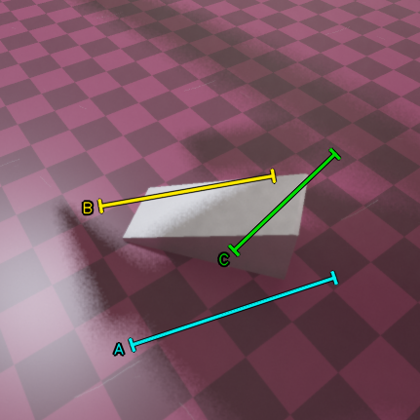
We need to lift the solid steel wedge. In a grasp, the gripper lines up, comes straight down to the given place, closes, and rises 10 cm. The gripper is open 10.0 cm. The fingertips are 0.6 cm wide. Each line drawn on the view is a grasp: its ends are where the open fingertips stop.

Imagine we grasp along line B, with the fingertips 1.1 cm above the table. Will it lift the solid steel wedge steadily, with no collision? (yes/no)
no
